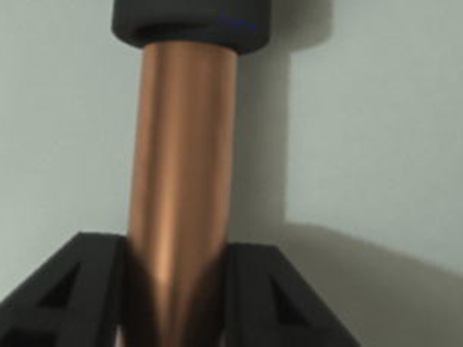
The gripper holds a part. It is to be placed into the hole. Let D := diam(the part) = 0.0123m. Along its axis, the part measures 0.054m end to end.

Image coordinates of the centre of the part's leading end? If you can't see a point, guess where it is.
(189, 54)

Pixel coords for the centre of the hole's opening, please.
(190, 38)

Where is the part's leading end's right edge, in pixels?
(237, 57)

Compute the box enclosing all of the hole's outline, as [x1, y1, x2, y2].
[135, 23, 245, 52]

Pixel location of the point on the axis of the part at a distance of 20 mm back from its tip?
(179, 212)

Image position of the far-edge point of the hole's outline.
(189, 52)

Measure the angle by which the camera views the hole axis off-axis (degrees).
75

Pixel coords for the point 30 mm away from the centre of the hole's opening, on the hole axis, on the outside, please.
(173, 288)

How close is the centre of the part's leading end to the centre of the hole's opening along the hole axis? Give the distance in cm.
0.13 cm

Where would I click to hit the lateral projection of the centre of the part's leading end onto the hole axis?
(189, 48)

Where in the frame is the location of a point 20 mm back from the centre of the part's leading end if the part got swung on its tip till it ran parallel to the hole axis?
(179, 212)

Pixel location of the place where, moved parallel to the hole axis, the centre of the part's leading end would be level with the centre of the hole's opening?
(190, 44)

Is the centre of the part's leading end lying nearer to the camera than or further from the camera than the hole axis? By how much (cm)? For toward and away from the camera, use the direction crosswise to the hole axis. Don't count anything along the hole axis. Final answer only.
0.28 cm further

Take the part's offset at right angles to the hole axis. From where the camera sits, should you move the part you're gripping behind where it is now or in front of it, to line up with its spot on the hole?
In front

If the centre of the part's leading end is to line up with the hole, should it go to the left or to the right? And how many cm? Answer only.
0.01 cm left

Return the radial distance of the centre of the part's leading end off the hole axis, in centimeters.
0.28
